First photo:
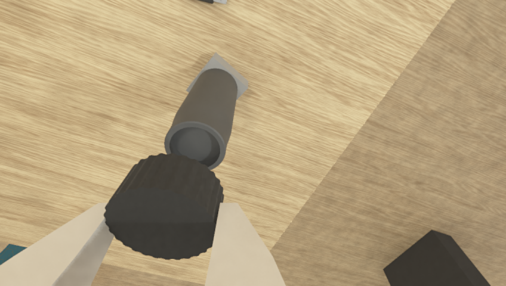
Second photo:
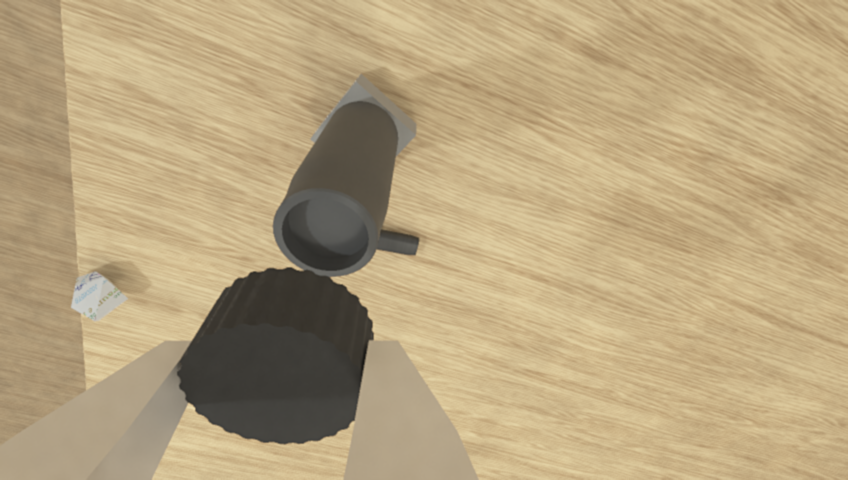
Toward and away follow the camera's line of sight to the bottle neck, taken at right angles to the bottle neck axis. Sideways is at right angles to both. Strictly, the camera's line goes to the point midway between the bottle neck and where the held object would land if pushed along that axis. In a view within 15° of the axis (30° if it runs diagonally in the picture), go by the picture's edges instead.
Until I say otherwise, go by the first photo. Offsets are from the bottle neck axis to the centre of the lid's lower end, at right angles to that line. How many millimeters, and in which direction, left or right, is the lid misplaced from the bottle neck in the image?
1.3 mm, left

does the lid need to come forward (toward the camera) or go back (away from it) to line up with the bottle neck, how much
back, 4.4 mm

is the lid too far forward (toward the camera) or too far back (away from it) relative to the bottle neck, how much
too far forward, 4.4 mm

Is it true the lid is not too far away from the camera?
Yes

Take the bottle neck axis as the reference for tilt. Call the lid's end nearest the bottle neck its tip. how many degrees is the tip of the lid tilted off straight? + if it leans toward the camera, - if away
+2°

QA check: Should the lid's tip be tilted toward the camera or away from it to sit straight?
The tip should be tilted 2° away from the camera.

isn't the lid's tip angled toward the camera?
yes
